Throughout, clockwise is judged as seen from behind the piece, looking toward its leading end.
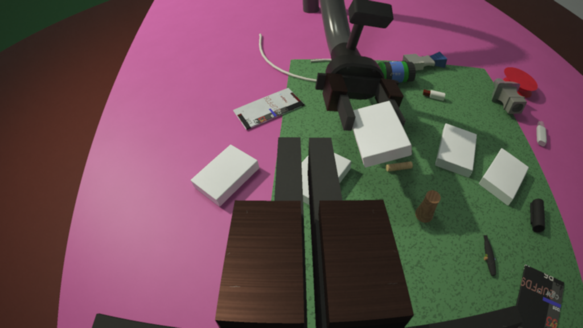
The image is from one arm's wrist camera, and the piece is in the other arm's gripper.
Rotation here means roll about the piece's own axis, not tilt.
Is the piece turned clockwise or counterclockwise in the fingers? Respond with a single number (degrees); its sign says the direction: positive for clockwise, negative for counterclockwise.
23
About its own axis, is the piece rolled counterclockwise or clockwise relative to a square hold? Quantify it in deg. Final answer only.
Clockwise, 23°
